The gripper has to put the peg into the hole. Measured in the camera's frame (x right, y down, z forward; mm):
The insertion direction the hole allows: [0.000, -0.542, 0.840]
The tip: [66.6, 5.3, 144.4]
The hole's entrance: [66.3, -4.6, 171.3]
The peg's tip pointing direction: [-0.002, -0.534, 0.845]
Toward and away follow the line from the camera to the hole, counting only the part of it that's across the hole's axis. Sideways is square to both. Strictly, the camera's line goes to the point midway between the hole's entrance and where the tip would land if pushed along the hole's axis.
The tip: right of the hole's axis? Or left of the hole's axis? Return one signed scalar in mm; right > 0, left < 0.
4.1
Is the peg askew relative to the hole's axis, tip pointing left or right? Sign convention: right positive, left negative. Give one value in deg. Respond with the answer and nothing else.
0
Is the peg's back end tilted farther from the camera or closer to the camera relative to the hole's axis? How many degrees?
0°
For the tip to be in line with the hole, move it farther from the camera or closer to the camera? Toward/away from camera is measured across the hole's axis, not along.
Farther
